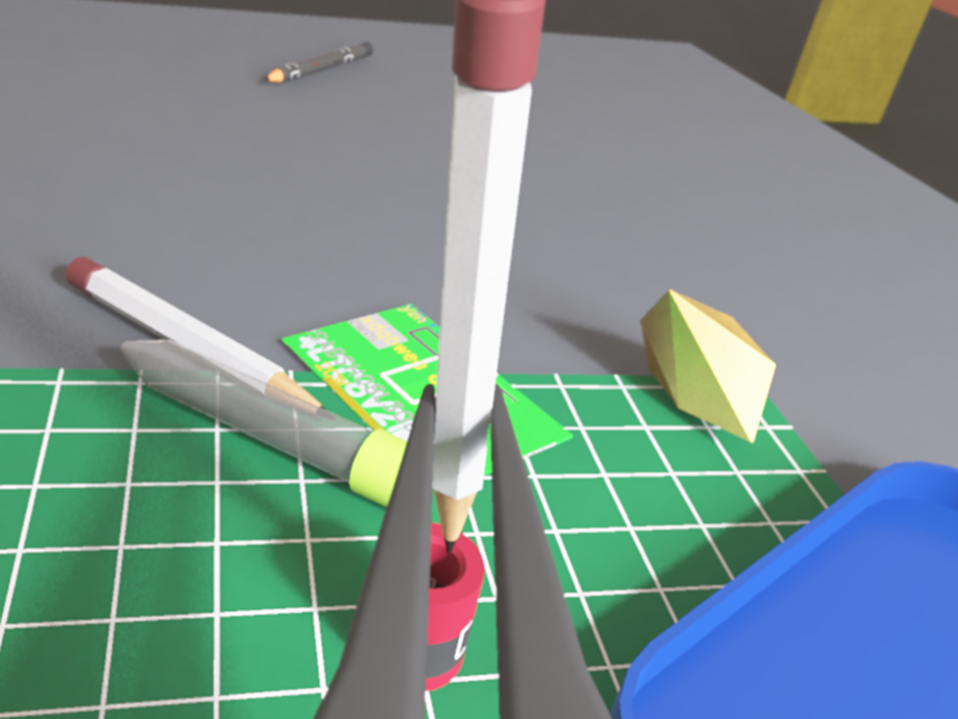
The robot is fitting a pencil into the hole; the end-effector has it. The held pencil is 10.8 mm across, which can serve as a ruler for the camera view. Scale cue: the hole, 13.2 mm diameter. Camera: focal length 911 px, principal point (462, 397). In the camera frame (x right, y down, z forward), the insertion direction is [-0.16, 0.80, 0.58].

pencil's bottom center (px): (449, 551)
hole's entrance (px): (430, 561)
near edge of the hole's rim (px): (425, 584)
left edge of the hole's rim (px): (400, 555)
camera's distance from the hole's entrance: 19.7 cm
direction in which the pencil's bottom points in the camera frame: [-0.07, 0.72, 0.70]
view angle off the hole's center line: 44°
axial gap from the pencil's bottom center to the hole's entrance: 6.3 mm
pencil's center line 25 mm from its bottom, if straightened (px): (468, 459)
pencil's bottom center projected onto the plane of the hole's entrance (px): (444, 572)
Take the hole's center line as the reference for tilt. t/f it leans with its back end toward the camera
true
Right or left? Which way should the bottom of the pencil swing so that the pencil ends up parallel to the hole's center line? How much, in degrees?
4° left
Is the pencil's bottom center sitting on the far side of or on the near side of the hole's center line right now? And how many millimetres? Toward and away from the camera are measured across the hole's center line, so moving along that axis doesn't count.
2.4 mm to the near side
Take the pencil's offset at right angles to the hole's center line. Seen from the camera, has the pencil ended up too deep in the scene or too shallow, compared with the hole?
Too shallow
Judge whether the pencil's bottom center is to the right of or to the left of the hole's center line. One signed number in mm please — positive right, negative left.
+3.4
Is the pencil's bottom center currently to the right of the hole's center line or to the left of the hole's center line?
right
